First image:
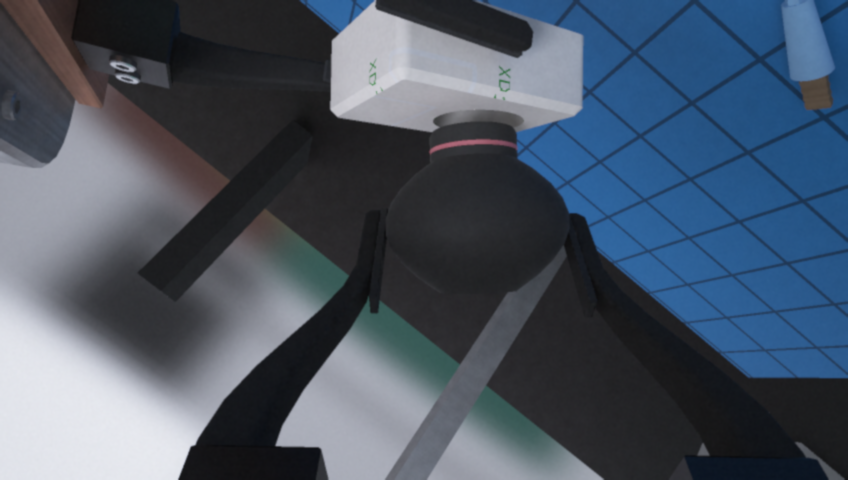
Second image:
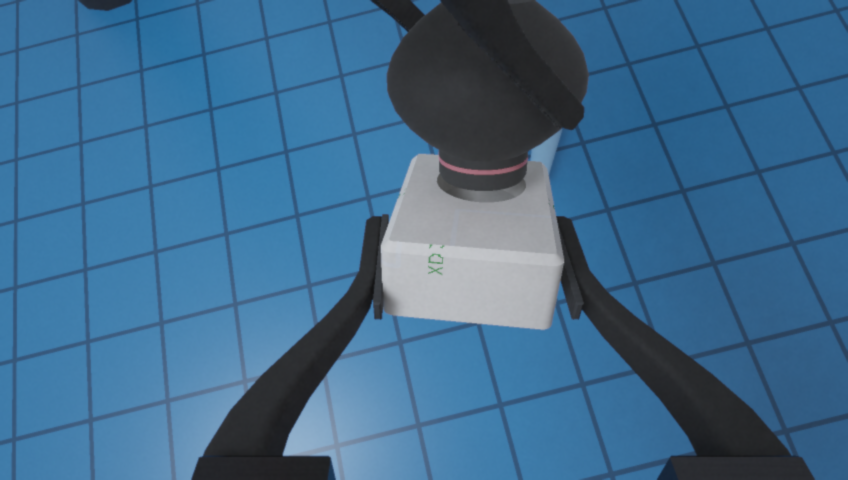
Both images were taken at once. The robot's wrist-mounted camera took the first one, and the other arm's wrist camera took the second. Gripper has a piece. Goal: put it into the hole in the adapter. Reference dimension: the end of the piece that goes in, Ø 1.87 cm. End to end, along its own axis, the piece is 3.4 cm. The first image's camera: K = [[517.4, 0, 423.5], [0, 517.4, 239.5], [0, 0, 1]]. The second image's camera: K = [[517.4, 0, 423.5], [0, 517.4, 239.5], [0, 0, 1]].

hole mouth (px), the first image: [477, 121]
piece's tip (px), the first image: [472, 132]
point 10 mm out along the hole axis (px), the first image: [477, 167]
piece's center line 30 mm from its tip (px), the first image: [477, 272]
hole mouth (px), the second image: [481, 181]
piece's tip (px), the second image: [482, 173]
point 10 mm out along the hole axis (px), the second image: [484, 138]
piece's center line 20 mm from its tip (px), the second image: [485, 78]
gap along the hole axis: 2.5 mm
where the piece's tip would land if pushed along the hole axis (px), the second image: [481, 184]
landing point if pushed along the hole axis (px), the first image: [472, 121]

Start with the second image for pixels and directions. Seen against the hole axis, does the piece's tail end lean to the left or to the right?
left

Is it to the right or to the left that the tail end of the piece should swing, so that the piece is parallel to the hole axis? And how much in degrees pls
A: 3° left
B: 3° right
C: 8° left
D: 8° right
B

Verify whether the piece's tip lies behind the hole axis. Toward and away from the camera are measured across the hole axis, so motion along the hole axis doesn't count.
no

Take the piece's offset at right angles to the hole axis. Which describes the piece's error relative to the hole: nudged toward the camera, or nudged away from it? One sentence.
It's nudged toward the camera.

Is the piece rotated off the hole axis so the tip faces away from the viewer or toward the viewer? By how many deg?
toward, 2°

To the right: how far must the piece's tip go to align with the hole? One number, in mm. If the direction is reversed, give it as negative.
-0.1

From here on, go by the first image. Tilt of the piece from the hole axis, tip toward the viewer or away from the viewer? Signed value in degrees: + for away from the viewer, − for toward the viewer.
1
